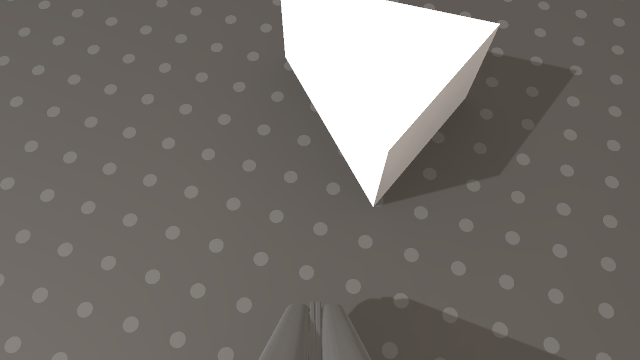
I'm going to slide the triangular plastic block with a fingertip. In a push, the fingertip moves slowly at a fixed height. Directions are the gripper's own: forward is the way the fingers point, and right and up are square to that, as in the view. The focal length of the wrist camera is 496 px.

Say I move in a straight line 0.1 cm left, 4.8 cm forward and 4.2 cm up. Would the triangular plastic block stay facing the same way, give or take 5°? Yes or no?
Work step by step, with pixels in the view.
The push goes from (315, 323) to (314, 63).
In the view, it goes mostly up.
The center of mass is at (379, 84). Projected to the push's height, it's at (377, 94).
The push's line passes left of the center of mass.
Pushing up, left of the center of mass, turns it clockwise.
Answer: No

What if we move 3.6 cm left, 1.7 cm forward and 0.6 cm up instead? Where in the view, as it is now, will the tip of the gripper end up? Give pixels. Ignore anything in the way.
(153, 251)

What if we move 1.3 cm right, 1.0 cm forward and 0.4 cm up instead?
(378, 276)
